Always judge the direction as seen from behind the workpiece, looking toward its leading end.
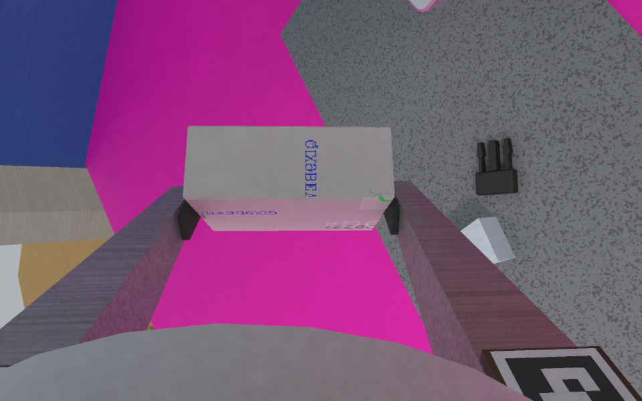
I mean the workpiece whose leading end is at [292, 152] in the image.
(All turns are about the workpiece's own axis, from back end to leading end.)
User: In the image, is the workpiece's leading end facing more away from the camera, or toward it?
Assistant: away
